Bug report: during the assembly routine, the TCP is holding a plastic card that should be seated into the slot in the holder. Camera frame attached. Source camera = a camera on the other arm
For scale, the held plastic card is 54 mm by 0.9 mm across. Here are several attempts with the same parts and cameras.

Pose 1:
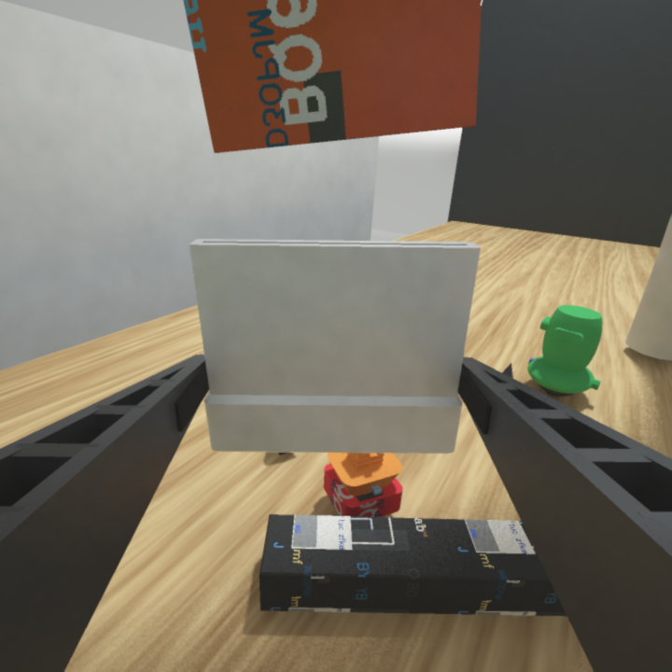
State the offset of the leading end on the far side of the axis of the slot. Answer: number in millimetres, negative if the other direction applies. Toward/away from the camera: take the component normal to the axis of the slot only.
9.0

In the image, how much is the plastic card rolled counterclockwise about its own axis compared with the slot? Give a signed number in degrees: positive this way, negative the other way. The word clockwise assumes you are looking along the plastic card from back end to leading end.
-5.4

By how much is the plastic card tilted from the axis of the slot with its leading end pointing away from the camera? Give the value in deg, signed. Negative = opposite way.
0.3

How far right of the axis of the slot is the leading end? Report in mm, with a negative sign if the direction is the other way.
0.7
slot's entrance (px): (335, 243)

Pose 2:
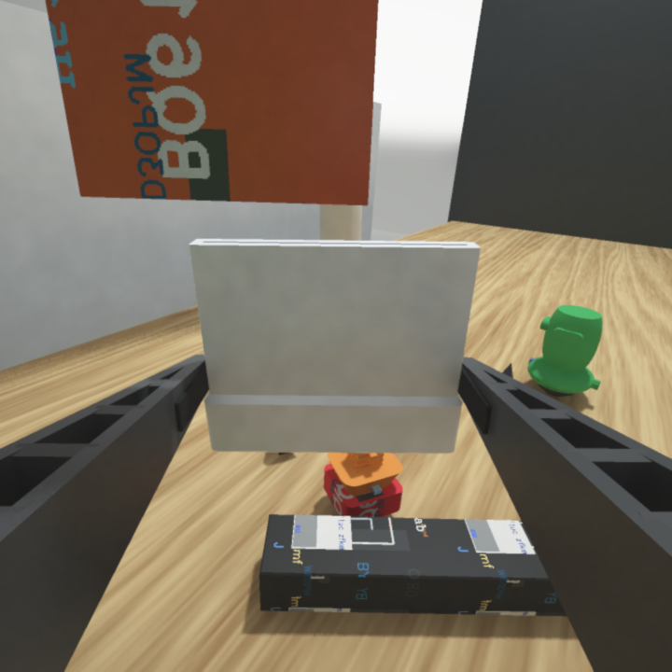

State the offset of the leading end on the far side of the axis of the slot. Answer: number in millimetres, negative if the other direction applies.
-1.5

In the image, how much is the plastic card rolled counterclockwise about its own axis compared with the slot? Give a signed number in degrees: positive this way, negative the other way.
-1.6

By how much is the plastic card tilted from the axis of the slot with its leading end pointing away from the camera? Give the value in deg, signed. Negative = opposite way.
-4.3

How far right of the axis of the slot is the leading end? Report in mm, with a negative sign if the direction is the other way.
-21.3
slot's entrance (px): (335, 243)

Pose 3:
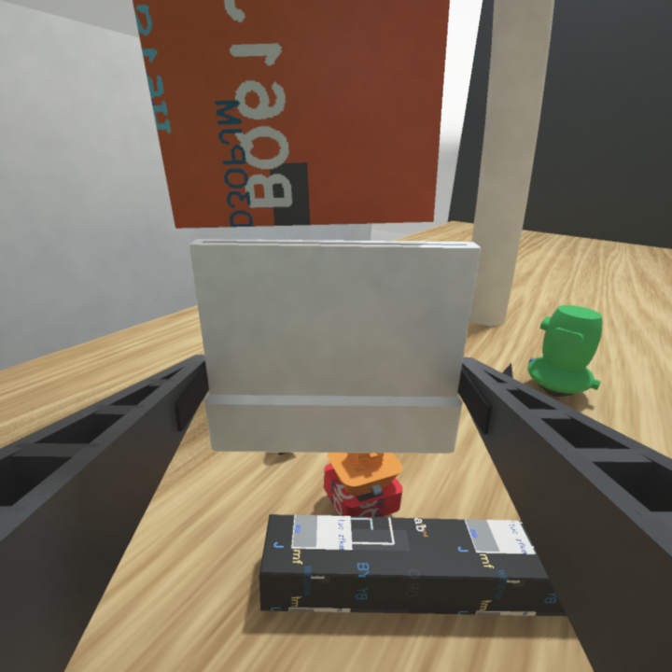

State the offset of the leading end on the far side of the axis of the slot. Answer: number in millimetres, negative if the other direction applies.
3.4

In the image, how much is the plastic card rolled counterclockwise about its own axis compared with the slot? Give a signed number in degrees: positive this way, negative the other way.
0.0

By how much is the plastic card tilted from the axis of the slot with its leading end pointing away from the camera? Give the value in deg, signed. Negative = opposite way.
0.3

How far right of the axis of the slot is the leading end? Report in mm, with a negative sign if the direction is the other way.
-6.4
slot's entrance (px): (335, 243)
